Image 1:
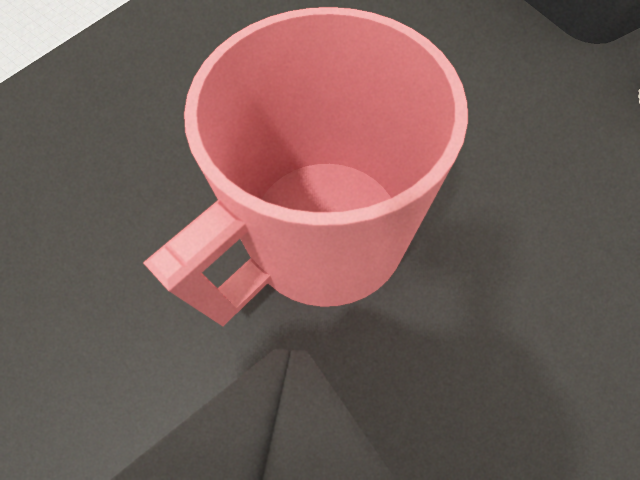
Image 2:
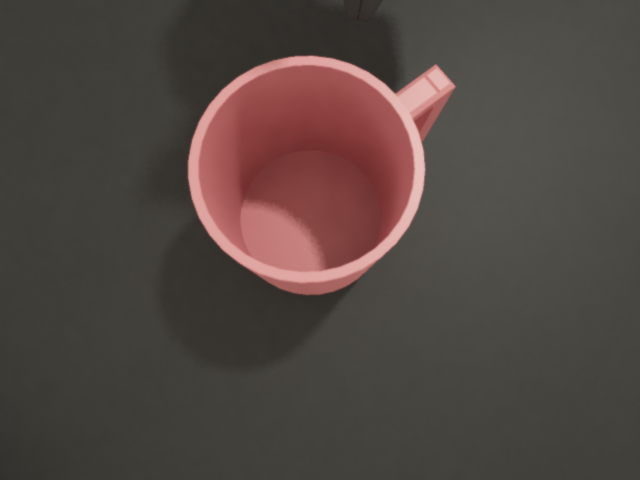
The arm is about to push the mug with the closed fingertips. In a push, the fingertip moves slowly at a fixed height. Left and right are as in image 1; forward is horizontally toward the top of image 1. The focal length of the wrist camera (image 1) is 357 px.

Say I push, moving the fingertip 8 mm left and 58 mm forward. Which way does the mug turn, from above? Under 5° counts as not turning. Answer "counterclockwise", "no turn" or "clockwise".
clockwise

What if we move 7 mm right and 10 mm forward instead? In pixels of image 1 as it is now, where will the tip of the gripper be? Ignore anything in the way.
(319, 319)

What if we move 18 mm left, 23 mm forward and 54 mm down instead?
(261, 311)

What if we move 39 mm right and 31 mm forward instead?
(425, 246)
